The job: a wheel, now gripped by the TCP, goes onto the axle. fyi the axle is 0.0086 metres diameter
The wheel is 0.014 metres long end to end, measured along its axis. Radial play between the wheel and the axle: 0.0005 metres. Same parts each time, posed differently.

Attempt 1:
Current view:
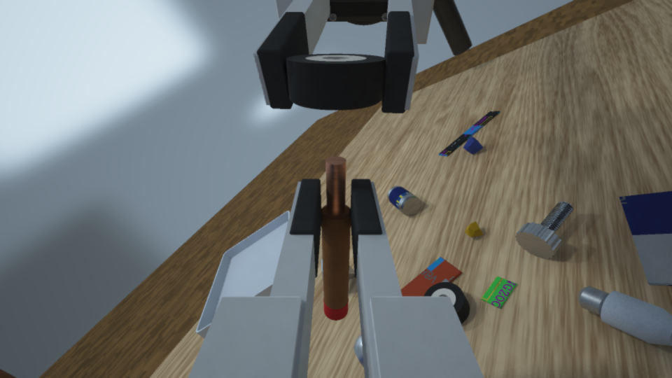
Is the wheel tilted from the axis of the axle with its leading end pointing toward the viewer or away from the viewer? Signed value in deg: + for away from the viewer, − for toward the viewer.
0
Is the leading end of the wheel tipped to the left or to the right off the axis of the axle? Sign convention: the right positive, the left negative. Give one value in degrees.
0
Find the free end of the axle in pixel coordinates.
[335, 160]
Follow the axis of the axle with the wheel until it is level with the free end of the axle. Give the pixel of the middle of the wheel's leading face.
[336, 160]
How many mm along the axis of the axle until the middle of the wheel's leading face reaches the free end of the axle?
25.0 mm

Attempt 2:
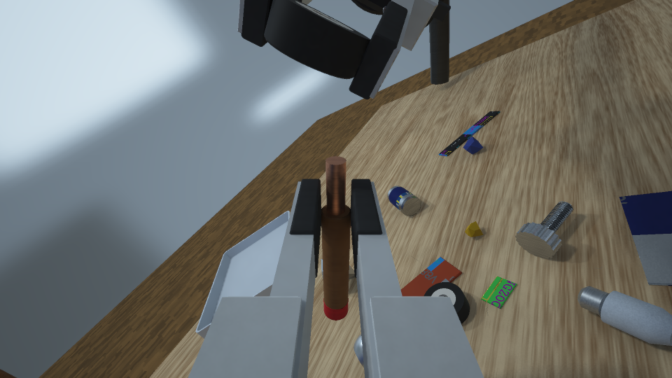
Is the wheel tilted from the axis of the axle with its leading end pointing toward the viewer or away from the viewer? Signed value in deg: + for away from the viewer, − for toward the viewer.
4
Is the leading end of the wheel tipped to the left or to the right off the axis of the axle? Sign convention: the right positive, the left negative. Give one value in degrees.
-24
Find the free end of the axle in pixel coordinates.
[335, 160]
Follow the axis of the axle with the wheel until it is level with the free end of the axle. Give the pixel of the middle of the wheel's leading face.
[314, 156]
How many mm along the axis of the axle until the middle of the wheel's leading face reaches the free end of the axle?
38.5 mm
